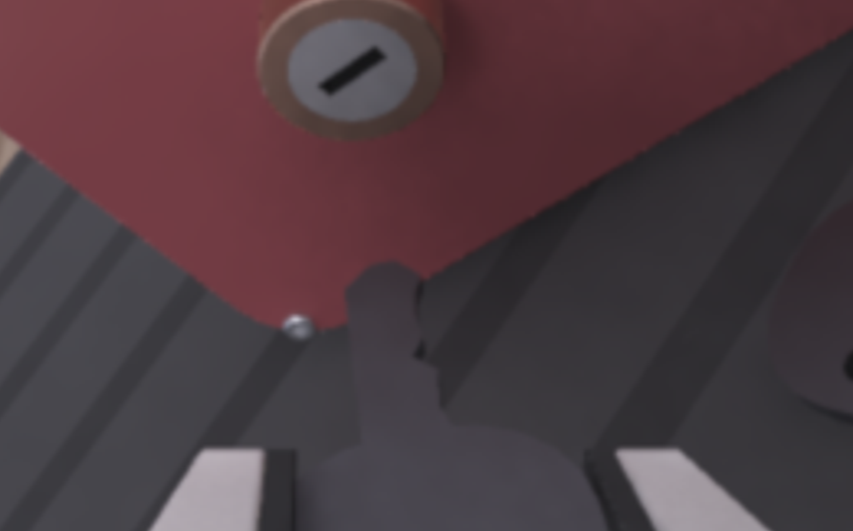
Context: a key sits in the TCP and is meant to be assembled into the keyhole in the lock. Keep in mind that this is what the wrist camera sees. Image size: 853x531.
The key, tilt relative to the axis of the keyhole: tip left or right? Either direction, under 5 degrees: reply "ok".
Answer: ok
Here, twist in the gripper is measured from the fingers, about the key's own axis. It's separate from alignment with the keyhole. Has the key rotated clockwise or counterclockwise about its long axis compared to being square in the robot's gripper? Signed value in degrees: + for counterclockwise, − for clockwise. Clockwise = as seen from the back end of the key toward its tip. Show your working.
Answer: Across its tip, its midline runs from (371, 272) to (396, 267)
Square in the fingers, that would run from (371, 270) to (396, 269)
So it's rolled about 11° counterclockwise
So: 11
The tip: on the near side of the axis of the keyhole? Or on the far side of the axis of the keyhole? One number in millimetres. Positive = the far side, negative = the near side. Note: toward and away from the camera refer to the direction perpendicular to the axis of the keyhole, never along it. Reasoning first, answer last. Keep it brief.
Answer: Tip at (384, 269), keyhole at (351, 71)
Gap along the axis ≈ 27.5 mm
Pushed straight in, it lands at (376, 90)
Its miss has a component of 19.7 px to the far side
Scale that way ≈ 7.16 px/mm
Offset = 19.7 / 7.16 = 2.8 mm
So: 2.8
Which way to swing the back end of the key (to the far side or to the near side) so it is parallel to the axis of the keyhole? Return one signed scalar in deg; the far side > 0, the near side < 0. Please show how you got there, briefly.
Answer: If it were straight, the key would be seen about 46° from end-on
It's seen about 36° from end-on
Its back end leans 46 - 36 = 10° to the near side, so its tip points to the far side
So: 10
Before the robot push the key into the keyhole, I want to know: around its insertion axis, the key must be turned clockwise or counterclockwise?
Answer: Counterclockwise
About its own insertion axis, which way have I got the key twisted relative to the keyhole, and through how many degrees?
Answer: Clockwise, through 31 degrees.
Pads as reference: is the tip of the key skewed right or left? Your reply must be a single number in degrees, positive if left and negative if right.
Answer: 3
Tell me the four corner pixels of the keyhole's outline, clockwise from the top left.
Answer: (316, 85), (374, 44), (388, 57), (329, 97)
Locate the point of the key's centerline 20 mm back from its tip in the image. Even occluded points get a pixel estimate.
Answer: (407, 410)
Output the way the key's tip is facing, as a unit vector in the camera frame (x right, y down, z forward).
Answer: [-0.06, -0.50, 0.87]
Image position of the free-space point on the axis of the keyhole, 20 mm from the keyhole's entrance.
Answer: (354, 195)
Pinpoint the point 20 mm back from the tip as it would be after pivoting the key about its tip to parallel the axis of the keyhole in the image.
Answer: (391, 439)
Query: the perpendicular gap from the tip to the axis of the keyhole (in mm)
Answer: 3.8
